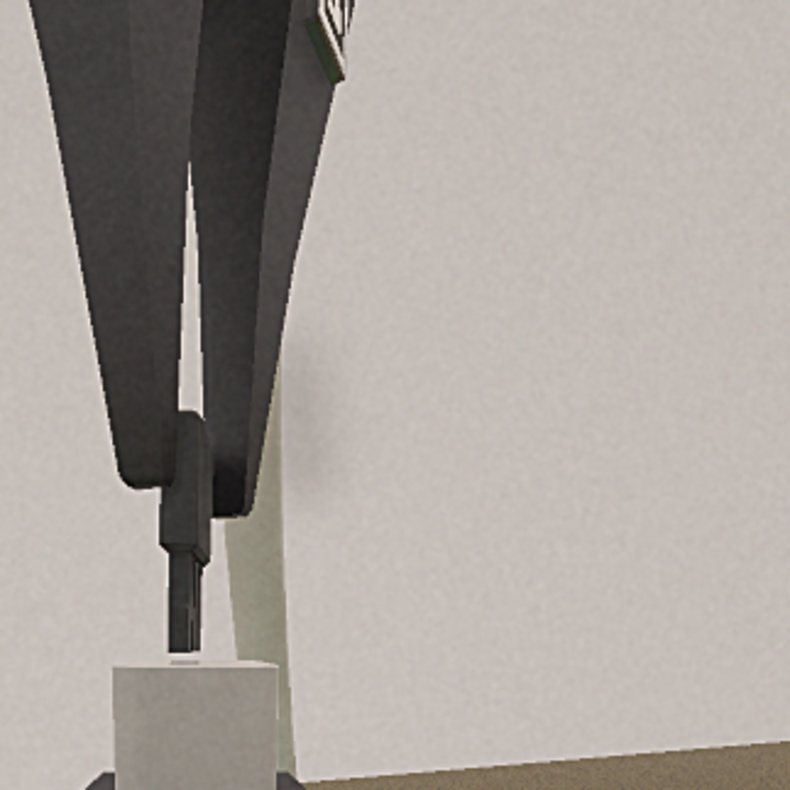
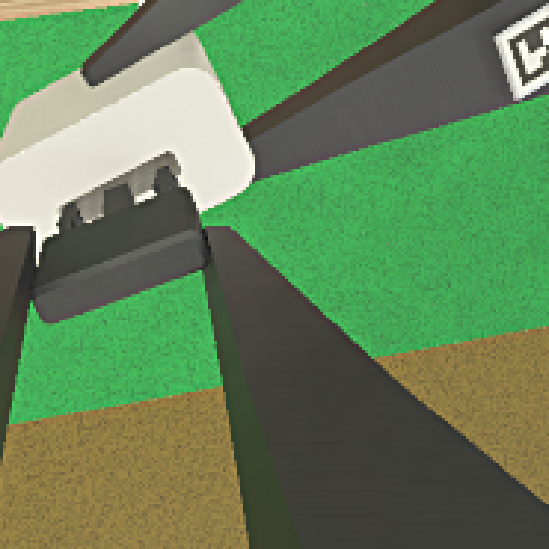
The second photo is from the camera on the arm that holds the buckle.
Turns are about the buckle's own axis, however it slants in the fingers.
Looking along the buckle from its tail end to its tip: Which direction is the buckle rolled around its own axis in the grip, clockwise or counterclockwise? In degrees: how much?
23 degrees counterclockwise
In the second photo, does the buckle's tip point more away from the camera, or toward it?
Away
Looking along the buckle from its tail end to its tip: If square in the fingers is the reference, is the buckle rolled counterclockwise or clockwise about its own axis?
Counterclockwise
